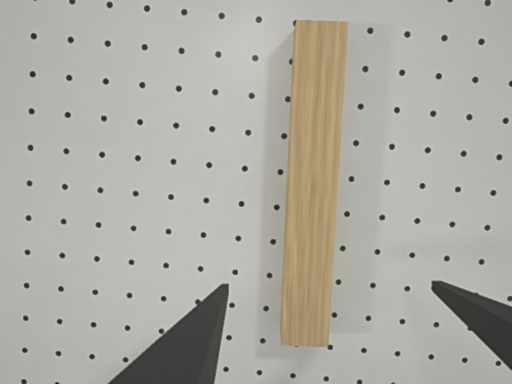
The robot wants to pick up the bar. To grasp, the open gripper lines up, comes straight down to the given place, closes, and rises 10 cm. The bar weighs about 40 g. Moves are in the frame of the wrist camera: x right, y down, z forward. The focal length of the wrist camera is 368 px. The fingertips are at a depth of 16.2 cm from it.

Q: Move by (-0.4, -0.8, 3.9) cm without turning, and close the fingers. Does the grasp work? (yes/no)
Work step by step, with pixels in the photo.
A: Open fingertips: (226, 254) and (390, 251)
Their height above the table: 0.8 cm
Way in: clear.
The fingers overlap it by 0.7 cm from their tips.
Width at the pads: 2.5 cm
Once gripped, the pads press on it head-on.
Weight: about 40 g
Center of mass: (311, 190), 3.5 cm horizontally from the middle of where it's gripped
The pads can hold that.
Answer: yes
